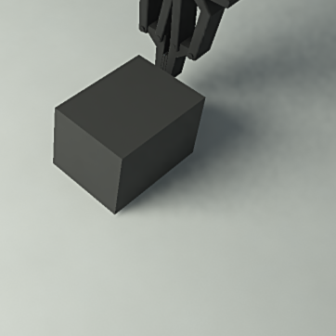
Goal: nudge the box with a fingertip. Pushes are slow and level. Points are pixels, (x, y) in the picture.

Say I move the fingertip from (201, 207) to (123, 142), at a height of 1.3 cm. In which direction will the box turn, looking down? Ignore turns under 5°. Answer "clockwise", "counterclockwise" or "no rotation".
no rotation
